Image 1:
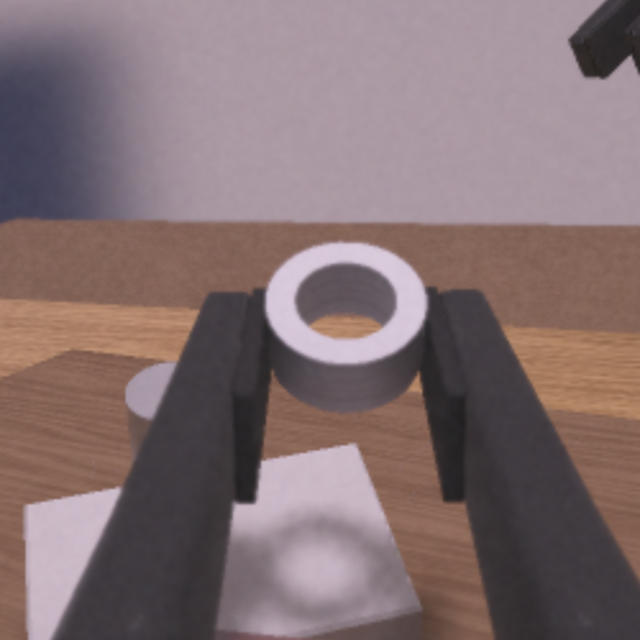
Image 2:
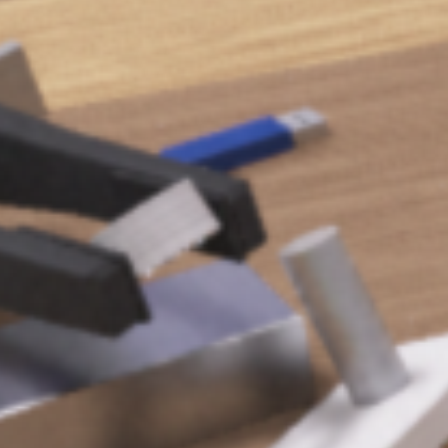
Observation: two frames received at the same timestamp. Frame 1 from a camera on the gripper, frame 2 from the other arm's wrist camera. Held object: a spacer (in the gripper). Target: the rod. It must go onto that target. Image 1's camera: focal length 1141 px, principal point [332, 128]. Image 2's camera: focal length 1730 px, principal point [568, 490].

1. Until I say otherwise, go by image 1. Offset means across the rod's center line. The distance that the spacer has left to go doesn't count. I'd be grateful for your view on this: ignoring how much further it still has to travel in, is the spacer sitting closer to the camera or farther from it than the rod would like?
closer
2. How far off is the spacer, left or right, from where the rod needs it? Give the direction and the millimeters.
25 mm right
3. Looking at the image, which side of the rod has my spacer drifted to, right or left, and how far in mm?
Right, 25 mm
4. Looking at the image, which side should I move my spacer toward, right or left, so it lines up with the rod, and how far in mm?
Left, 25 mm
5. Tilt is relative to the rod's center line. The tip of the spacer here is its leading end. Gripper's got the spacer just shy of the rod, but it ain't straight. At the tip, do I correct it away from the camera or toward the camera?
Toward
